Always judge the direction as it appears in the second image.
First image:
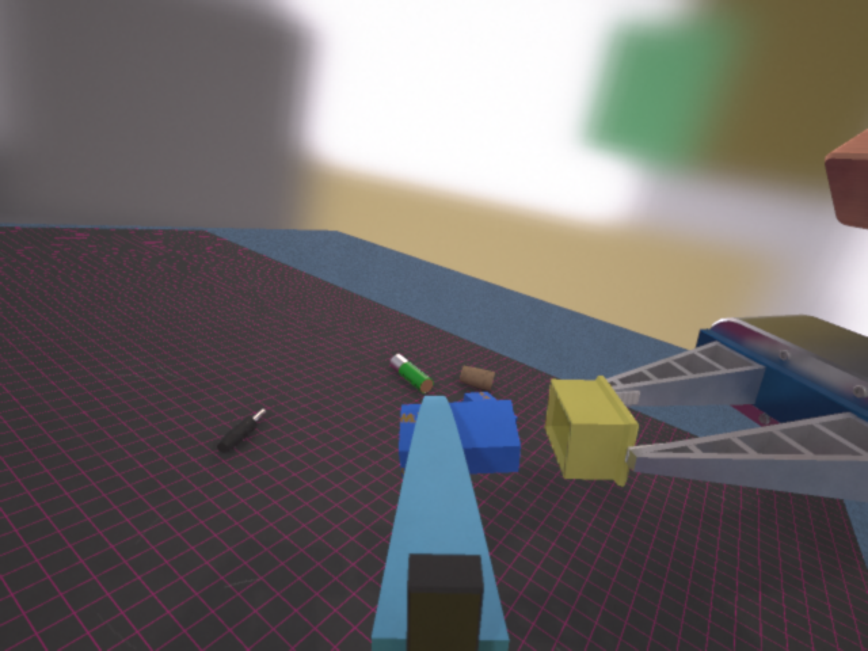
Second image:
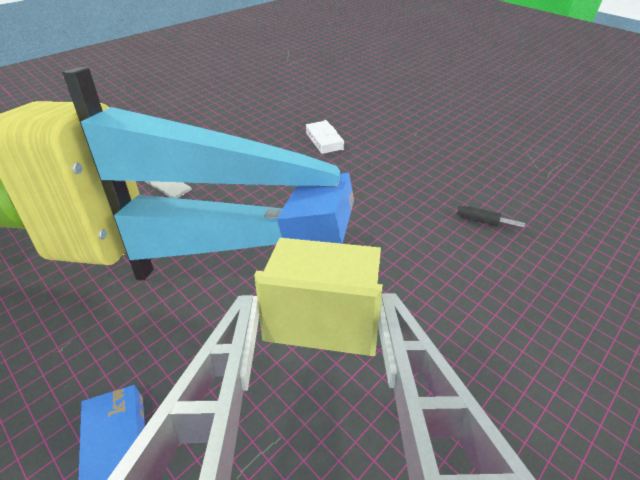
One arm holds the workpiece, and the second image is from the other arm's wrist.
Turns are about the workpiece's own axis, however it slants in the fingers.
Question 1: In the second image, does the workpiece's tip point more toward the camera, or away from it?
toward

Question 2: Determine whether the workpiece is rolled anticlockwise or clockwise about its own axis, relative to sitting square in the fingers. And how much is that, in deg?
anticlockwise, 11 degrees

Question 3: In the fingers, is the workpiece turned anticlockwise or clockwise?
anticlockwise
